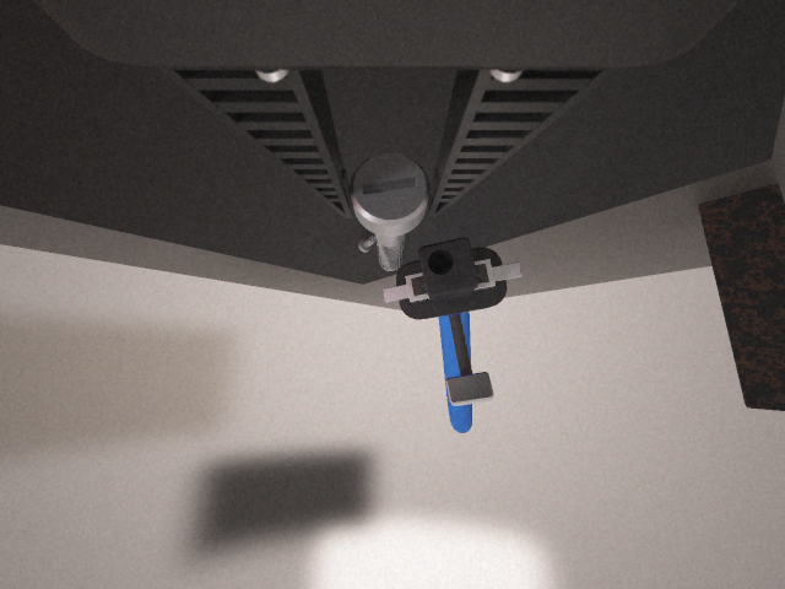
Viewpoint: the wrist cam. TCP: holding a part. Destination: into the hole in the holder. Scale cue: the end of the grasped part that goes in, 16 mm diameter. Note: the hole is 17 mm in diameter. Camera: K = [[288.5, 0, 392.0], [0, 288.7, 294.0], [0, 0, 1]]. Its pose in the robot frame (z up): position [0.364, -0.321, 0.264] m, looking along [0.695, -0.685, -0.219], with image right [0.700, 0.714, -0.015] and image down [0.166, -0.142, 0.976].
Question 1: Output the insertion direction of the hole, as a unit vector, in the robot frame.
[0.83, -0.54, -0.14]

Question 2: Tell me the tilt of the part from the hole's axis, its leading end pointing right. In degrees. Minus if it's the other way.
-11.7

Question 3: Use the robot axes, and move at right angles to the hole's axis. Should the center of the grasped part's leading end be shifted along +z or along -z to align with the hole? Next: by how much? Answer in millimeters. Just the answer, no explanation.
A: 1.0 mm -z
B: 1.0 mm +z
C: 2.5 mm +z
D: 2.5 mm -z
C

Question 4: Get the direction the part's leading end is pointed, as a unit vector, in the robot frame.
[0.71, -0.70, -0.04]

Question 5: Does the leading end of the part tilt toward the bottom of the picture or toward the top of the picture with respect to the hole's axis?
Down

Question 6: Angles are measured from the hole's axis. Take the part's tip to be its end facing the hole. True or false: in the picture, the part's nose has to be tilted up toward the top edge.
True

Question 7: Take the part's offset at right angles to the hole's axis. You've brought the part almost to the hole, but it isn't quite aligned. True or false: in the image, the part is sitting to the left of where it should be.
True

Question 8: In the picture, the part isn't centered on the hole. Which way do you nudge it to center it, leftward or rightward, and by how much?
Rightward, 34.1 mm

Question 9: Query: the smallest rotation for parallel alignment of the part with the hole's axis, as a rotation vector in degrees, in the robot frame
[5, 4, 12]
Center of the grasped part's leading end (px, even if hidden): (390, 260)
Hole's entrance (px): (440, 262)
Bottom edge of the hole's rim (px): (440, 274)
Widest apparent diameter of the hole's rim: 26 px
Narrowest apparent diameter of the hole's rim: 25 px
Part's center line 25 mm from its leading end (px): (390, 248)
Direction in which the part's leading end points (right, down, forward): [-0.01, 0.18, 0.98]
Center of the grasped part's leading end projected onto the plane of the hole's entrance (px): (390, 261)
